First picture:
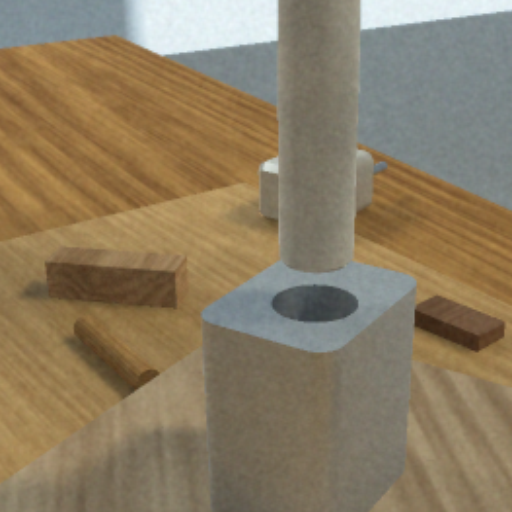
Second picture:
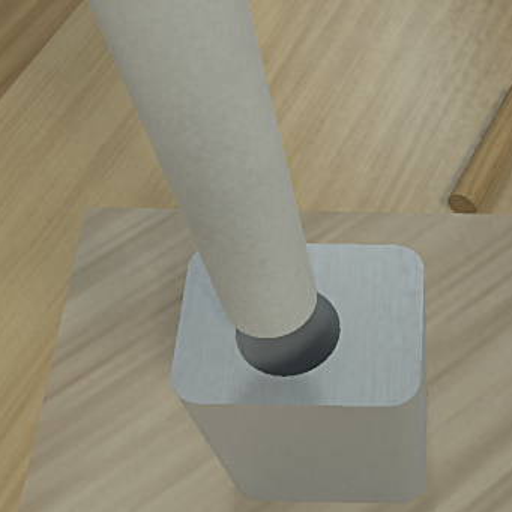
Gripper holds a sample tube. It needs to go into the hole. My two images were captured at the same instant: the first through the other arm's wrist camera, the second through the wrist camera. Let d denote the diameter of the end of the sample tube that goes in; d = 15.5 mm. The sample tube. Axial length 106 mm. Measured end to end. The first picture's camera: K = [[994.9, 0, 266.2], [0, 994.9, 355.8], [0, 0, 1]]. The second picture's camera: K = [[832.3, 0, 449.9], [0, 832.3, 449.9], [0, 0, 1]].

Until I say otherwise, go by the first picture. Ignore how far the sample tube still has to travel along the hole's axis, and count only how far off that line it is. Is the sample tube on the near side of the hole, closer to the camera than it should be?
Yes

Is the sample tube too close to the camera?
Yes.

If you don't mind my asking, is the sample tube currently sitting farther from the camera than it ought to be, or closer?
closer
